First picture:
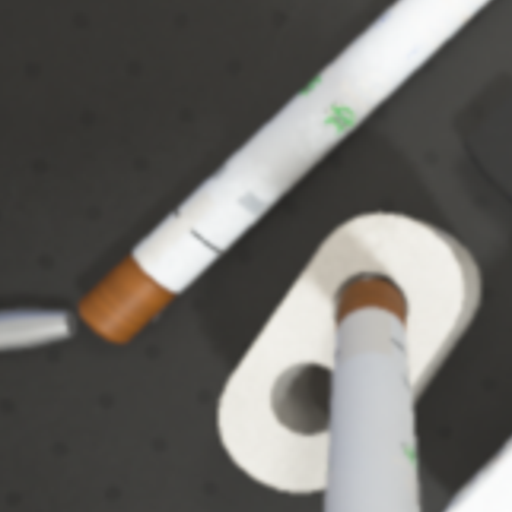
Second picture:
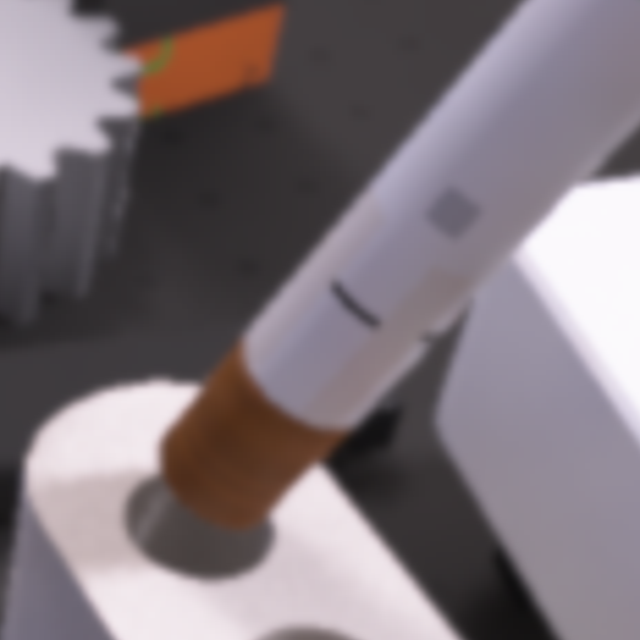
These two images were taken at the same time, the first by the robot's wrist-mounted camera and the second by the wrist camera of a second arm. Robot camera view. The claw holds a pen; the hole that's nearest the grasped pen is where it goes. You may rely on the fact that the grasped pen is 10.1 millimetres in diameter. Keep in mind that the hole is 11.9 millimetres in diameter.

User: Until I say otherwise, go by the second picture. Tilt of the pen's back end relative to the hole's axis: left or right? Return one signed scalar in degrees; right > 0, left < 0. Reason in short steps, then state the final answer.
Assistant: Leading end at (207, 482)
30 mm back along its center line: (439, 223)
If it were straight, that would be at (277, 180)
The difference has a component of 168.5 px right
At about 15.31 px/mm, that's 168.5 / 15.31 = 11.0 mm
Its back end leans asin(11.0 / 30) = 22° that way, so its leading end points left
=> 22

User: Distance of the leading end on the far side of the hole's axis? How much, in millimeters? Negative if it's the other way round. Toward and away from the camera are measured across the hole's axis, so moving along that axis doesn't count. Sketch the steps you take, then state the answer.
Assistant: Leading end at (207, 482), hole at (198, 523)
Gap along the axis ≈ 3.7 mm
Pushed straight in, it lands at (200, 514)
Its miss has a component of 8.6 px farther from the camera
Scale that way ≈ 9.26 px/mm
Offset = 8.6 / 9.26 = 0.9 mm
=> 0.9
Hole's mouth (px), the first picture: (370, 308)
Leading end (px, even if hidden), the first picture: (371, 307)
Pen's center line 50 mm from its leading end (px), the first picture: (372, 454)
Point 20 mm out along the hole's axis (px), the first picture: (345, 312)
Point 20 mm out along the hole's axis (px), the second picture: (242, 337)
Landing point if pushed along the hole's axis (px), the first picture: (375, 306)
